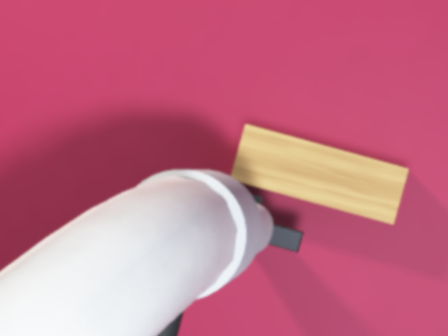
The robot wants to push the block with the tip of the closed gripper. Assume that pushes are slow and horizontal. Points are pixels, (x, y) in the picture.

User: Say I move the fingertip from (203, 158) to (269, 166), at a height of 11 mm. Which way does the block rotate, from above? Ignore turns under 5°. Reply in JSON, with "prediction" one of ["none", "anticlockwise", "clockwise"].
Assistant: {"prediction": "none"}
